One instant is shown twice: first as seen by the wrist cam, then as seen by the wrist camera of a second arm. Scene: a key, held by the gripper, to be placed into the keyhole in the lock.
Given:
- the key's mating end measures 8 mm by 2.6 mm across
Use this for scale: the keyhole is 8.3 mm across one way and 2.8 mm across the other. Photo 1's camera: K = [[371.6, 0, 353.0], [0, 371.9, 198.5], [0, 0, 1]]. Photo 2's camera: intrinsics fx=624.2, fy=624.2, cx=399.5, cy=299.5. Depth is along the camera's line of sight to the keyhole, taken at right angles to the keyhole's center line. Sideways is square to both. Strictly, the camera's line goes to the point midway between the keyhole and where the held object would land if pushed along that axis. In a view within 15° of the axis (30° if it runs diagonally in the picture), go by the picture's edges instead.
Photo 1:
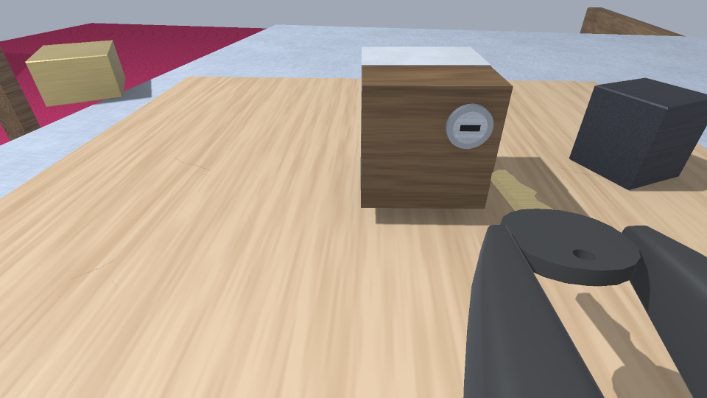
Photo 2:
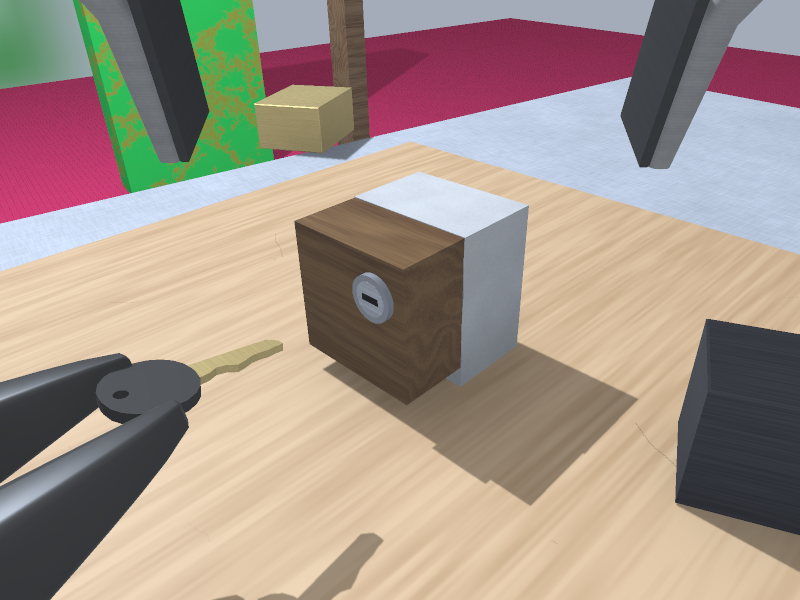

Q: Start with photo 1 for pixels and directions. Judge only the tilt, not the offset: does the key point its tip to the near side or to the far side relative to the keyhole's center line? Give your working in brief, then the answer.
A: Tip at (501, 173)
50 mm back along its center line: (580, 261)
If it were straight, that would be at (574, 291)
The difference has a component of 23.0 px to the near side
At about 3.31 px/mm, that's 23.0 / 3.31 = 6.9 mm
Its back end leans asin(6.9 / 50) = 8° that way, so its tip points to the far side
Answer: Far side

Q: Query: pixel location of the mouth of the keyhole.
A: (470, 128)

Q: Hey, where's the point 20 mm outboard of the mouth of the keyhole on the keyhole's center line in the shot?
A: (483, 149)

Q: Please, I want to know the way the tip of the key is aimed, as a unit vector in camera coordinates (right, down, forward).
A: [0.04, -0.41, 0.91]

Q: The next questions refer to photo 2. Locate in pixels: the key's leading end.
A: (280, 345)

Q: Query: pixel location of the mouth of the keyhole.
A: (369, 299)

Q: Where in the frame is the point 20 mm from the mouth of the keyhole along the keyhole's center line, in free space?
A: (326, 322)

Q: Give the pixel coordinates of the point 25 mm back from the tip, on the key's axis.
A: (208, 370)

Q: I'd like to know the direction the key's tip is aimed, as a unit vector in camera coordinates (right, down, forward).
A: [0.71, -0.24, 0.66]

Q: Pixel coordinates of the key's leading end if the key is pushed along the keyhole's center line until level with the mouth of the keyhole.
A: (370, 298)

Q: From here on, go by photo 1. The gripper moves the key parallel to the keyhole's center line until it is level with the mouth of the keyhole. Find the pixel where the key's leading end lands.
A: (471, 126)
